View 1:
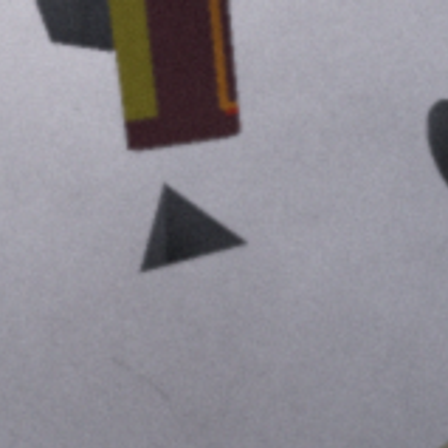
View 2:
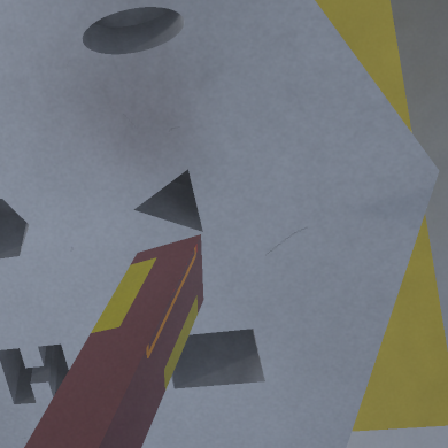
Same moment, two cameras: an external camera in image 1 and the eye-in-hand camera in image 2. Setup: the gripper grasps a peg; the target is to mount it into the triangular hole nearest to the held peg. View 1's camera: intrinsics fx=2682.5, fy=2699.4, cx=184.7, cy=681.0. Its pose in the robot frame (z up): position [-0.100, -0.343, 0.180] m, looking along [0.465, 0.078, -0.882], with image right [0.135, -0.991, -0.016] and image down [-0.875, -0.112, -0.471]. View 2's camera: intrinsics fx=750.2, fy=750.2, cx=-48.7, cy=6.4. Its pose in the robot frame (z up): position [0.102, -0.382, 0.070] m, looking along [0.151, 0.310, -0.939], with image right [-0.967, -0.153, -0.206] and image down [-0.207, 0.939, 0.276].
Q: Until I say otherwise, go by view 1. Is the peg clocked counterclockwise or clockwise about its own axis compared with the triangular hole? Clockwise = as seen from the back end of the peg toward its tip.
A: clockwise
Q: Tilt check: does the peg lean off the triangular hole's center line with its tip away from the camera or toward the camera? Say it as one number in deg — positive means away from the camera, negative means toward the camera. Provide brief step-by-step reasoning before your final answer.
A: If it were straight, the peg would be seen about 40° from end-on
It's seen about 60° from end-on
Its back end leans 60 - 40 = 20° away from the camera, so its tip points toward the camera
Final answer: -20
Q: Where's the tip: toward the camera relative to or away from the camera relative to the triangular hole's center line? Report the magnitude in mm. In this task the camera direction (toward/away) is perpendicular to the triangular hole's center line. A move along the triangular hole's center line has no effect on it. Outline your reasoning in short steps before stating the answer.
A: View 1: tip at (181, 132), triangular hole at (184, 232)
View 2: tip at (181, 259), triangular hole at (174, 203)
Let g be the gap along the axis, d the offset away from view 1's camera, and s the offset to the right in view 1
s ≈ 0.0 mm
In view 1 it looks 10.1 mm out along the axis: 0.61 g + 0.79 d = 10.1
In view 2 it looks -0.1 mm across the axis (right is positive): -0.98 d + 0.2 s = -0.1
Solving: g = 16.4 mm, d = 0.1 mm
Final answer: 0.1 mm away
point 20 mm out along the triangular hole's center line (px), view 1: (180, 109)
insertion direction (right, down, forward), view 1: [0.02, 0.47, 0.88]
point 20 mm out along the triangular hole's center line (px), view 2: (184, 273)
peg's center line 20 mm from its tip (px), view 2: (139, 345)
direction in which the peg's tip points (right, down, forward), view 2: [0.53, -0.31, 0.79]
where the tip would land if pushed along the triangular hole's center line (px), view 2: (173, 204)
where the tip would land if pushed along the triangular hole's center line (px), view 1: (183, 231)
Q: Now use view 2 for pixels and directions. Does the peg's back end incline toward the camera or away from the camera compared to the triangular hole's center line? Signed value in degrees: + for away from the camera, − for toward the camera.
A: 0
